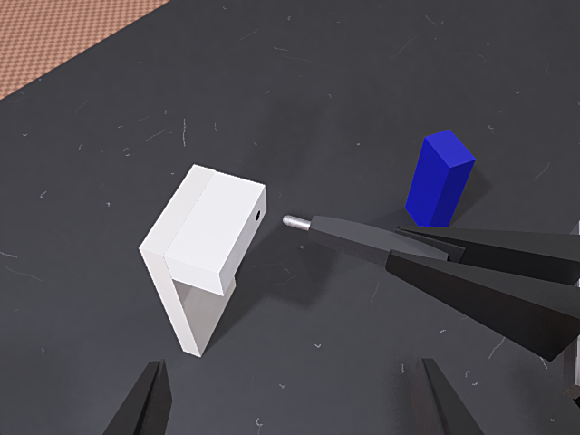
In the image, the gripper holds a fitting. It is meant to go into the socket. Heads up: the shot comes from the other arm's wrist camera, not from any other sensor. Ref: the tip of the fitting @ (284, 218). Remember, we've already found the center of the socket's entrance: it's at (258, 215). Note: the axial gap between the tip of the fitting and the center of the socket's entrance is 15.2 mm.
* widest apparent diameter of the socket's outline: 11 px
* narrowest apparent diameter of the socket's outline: 3 px
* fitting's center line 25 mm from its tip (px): (328, 231)
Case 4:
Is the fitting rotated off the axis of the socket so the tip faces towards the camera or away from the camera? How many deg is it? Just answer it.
0 deg
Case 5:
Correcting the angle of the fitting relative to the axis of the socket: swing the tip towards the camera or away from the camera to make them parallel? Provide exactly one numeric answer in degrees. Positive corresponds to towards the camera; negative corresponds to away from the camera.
0
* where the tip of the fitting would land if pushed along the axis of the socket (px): (257, 211)
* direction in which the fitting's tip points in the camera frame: [-0.94, -0.27, 0.21]
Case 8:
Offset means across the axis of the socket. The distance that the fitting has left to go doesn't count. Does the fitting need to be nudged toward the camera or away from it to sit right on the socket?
Away from it
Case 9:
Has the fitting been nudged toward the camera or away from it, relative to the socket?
Toward it
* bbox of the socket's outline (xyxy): [256, 210, 260, 220]
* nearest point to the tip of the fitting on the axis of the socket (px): (284, 223)
